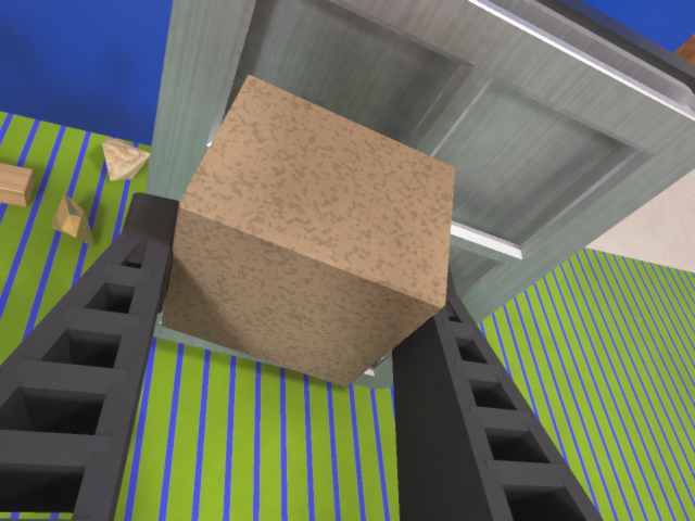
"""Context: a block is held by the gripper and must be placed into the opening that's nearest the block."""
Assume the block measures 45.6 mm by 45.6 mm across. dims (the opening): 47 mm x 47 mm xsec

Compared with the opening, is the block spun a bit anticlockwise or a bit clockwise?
anticlockwise
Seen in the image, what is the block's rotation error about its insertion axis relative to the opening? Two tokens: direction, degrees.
anticlockwise 2
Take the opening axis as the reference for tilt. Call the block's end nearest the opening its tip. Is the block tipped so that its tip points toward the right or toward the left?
Its tip points toward the right.
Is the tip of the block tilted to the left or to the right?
The tip is tilted to the right.
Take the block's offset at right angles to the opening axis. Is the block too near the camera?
No
